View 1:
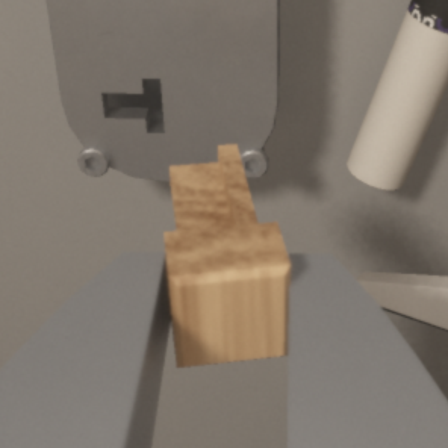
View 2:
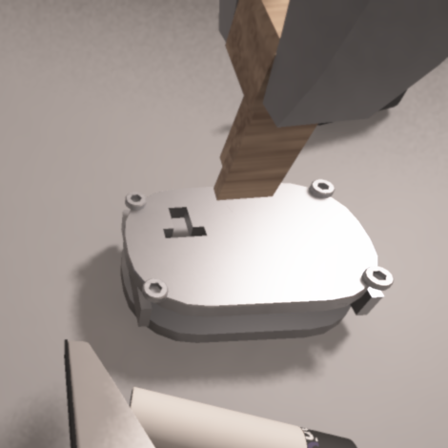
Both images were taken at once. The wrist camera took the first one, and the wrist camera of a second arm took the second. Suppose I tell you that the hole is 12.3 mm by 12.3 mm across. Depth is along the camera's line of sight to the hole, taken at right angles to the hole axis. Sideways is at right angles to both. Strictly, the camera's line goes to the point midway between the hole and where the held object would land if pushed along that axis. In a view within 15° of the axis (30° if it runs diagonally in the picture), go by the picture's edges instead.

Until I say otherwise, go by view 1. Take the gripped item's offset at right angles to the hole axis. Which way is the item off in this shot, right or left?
It's off to the right.
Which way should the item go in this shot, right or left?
It should go left.
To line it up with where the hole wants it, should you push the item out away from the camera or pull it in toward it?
Push out
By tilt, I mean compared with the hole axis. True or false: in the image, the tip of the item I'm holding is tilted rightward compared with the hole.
False
